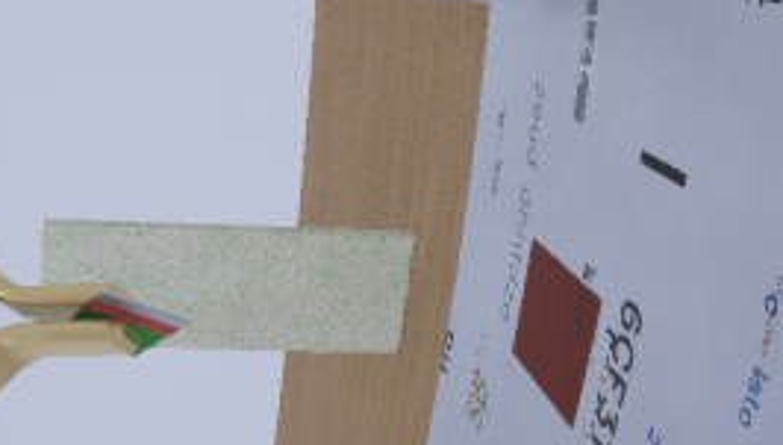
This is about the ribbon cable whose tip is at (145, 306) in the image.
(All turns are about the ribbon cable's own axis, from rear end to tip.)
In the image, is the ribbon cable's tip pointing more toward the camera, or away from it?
toward

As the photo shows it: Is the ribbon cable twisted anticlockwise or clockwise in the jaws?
clockwise
